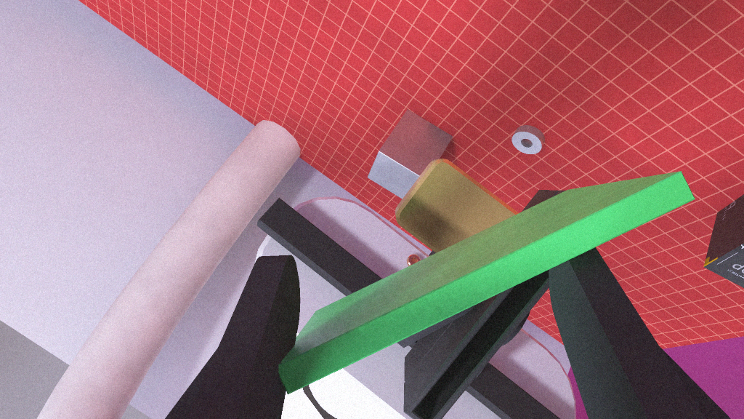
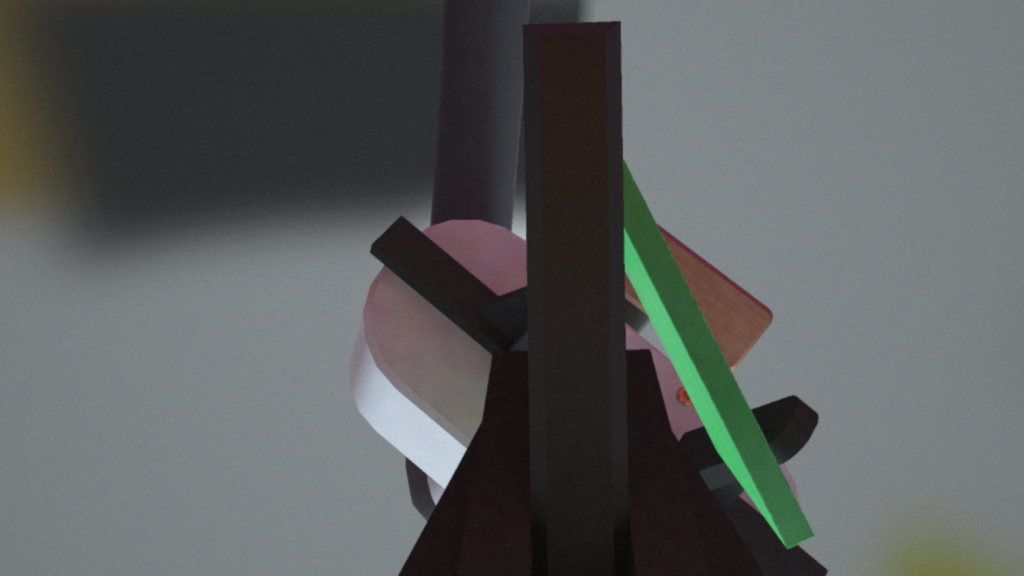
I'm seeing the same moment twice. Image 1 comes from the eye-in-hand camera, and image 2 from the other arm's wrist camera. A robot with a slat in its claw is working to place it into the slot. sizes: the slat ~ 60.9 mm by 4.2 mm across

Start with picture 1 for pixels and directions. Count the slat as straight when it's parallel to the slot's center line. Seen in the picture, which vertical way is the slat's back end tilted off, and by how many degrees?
Up, 3°

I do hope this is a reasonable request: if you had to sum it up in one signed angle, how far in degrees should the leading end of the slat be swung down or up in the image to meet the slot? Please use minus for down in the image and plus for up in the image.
+3°

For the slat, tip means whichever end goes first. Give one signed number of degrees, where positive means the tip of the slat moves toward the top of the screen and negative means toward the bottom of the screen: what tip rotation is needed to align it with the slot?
3

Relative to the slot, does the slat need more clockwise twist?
No.

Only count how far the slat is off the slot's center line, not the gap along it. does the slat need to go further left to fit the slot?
no

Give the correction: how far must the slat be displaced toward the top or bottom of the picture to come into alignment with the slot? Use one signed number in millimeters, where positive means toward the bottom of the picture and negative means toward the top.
+12.9 mm

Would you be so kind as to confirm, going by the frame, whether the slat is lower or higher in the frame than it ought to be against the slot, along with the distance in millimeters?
Higher, 12.9 mm

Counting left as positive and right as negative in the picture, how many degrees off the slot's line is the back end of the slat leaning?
-3°

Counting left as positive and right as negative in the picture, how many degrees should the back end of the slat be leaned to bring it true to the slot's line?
3°

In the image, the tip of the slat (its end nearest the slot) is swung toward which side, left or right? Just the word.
left

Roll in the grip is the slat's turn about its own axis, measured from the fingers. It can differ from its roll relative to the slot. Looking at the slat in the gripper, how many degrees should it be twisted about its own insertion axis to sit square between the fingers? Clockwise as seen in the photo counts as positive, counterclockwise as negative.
23°

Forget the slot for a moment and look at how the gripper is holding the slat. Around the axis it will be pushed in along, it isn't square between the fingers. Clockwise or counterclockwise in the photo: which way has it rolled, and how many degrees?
counterclockwise, 23 degrees
